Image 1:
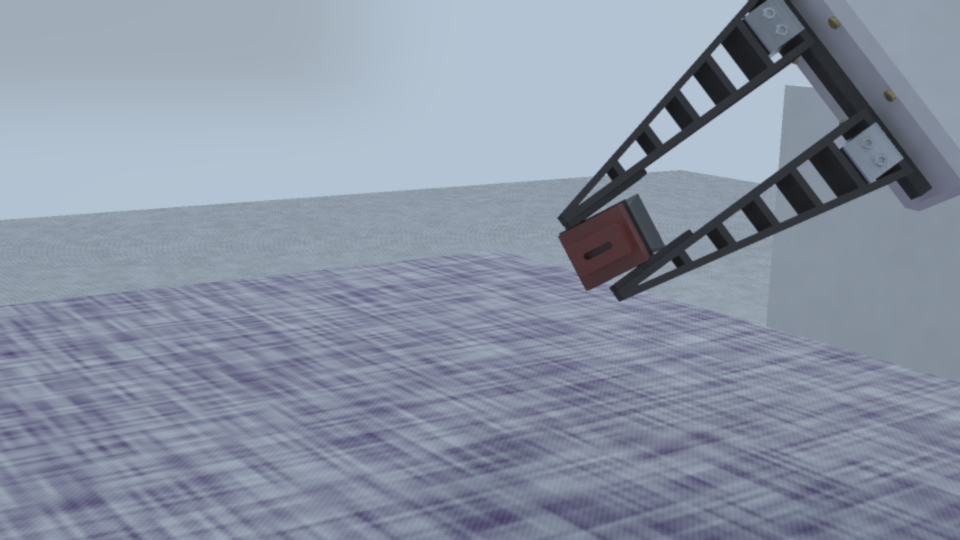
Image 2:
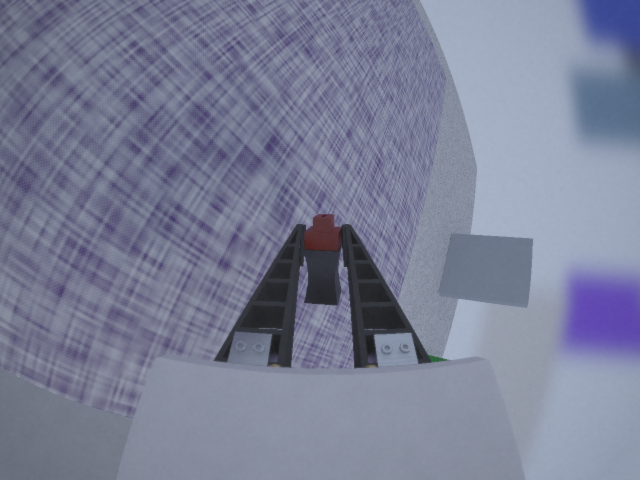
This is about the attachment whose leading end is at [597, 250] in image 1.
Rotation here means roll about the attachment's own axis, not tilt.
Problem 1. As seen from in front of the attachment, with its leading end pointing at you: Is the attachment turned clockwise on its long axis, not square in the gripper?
yes

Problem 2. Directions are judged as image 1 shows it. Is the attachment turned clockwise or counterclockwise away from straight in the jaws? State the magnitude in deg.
clockwise, 9°

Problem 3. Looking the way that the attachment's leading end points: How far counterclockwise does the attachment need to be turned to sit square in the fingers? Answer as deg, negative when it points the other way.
-9
